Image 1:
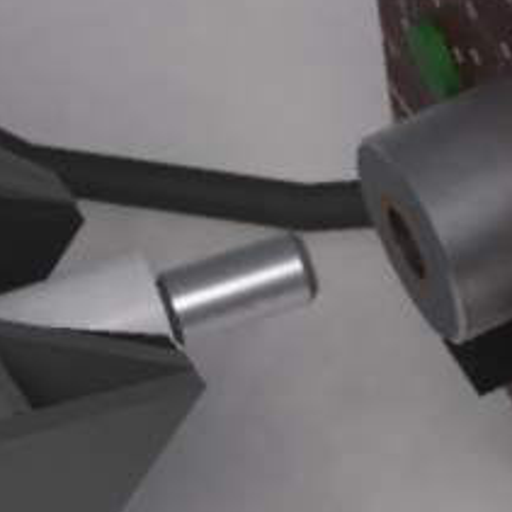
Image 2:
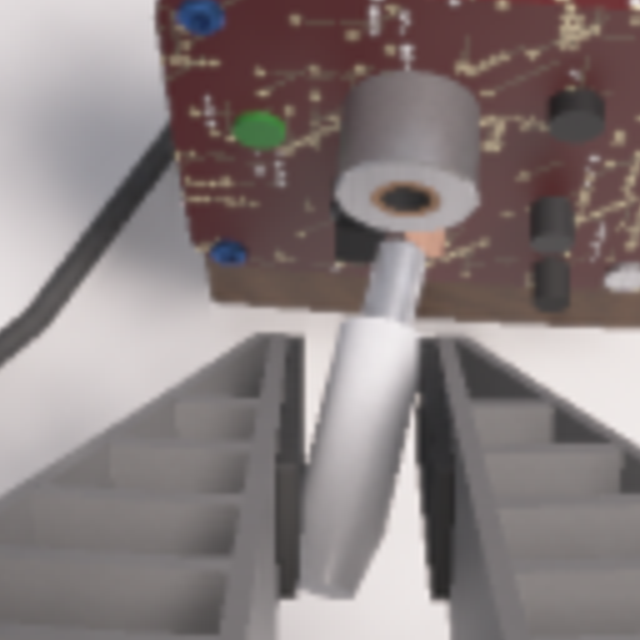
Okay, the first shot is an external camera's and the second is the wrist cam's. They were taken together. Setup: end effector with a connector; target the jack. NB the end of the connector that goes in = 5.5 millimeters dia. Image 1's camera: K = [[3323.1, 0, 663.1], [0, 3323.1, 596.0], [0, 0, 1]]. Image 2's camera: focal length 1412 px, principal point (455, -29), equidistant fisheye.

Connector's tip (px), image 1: (309, 264)
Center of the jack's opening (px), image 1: (406, 243)
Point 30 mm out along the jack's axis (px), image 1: (28, 421)
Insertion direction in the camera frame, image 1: [0.86, -0.44, 0.24]
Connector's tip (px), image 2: (403, 246)
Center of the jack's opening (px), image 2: (406, 199)
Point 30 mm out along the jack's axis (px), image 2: (392, 450)
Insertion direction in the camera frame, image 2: [0.03, -0.77, 0.63]
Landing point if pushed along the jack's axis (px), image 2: (406, 187)
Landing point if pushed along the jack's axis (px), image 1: (403, 220)
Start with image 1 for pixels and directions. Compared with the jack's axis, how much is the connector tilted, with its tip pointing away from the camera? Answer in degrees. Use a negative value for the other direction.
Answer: -5
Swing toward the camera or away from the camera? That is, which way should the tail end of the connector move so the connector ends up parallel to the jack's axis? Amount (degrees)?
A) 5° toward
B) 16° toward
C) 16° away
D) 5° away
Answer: A
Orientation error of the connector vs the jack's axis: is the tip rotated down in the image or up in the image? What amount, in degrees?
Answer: Down, 7°
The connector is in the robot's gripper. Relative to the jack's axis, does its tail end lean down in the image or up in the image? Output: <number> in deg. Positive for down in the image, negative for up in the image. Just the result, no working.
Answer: -7
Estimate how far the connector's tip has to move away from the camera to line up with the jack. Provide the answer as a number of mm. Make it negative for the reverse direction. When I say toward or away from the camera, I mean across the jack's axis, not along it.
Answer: 2.2
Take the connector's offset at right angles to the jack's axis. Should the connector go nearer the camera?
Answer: No
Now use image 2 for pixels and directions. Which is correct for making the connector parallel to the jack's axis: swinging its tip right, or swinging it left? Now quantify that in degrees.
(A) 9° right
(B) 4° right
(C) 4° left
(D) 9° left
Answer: D
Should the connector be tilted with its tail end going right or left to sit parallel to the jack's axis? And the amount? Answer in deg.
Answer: Right, 9°
